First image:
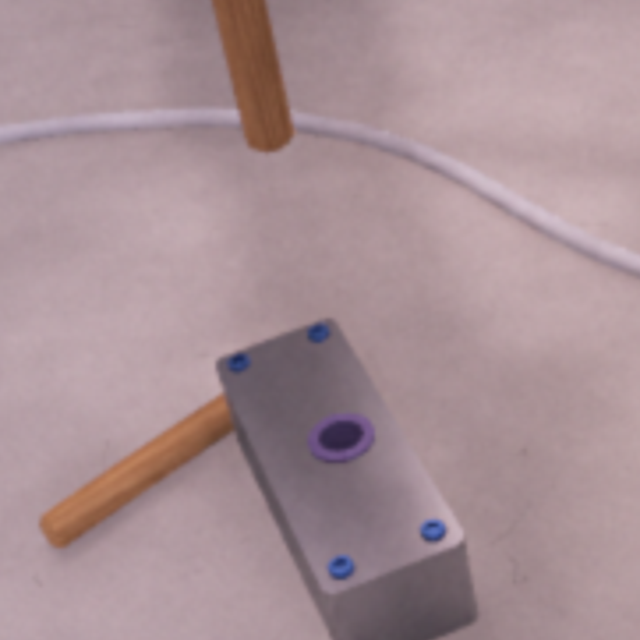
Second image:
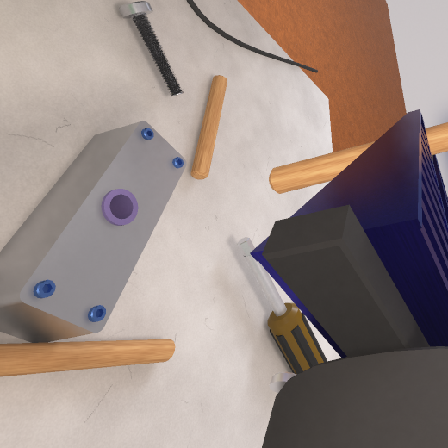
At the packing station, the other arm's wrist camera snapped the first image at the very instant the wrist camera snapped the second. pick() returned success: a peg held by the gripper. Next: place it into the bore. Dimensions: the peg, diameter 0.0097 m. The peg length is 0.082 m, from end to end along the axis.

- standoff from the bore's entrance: 71 mm
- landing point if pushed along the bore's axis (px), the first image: (333, 411)
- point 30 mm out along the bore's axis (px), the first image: (316, 331)
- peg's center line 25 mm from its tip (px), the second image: (338, 165)
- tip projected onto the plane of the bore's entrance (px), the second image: (108, 222)

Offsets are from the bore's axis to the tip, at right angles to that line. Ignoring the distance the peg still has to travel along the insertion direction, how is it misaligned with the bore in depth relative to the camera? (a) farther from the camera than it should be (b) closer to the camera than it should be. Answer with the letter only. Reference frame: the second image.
b

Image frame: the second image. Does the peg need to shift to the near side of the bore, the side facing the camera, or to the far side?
far
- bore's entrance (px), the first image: (341, 435)

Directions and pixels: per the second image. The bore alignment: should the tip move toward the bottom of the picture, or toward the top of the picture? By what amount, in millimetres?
5 mm up

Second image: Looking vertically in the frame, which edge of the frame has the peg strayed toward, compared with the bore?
The bottom edge
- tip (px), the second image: (273, 181)
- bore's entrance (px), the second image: (121, 206)

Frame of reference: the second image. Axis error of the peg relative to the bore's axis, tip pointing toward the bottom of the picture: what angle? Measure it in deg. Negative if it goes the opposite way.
0.4

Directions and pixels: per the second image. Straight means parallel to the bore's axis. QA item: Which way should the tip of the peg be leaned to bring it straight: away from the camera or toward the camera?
The tip should be leaned 2.7° away from the camera.

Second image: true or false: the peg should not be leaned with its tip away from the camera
false
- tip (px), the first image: (272, 143)
